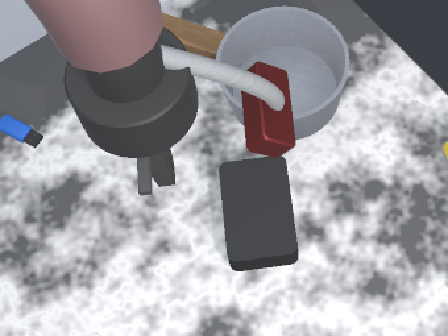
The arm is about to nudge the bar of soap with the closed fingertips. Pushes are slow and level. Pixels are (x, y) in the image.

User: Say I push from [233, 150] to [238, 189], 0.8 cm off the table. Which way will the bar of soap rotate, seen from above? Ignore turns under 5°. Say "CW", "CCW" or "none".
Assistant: CCW
